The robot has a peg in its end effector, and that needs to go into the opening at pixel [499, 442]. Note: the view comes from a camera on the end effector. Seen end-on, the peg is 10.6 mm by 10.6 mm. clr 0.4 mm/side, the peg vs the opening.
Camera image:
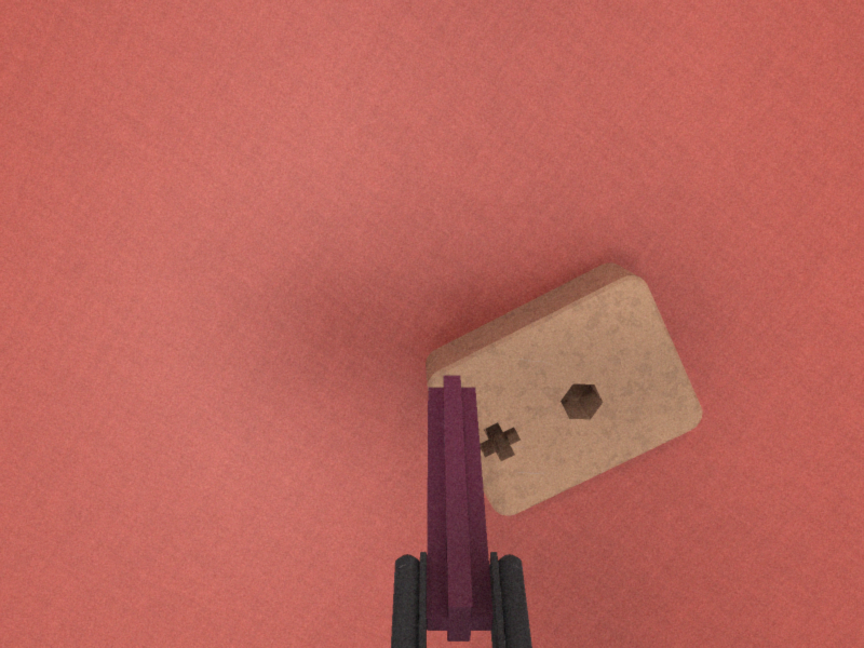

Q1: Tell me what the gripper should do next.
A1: Swing the peg's back end 7.3 deg right and 20.6 deg to the near side, pivoting on its tip. Twist it 27.1 deg counterclockwise, as seen from its back end. Move the peg 8.5 mm right and 31.2 mm to the far side. Then guide it straight in.
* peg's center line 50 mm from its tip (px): (458, 600)
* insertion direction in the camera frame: [-0.04, -0.26, 0.96]
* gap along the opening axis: 33.2 mm
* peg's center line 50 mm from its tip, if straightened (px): (473, 511)
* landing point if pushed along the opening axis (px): (443, 348)
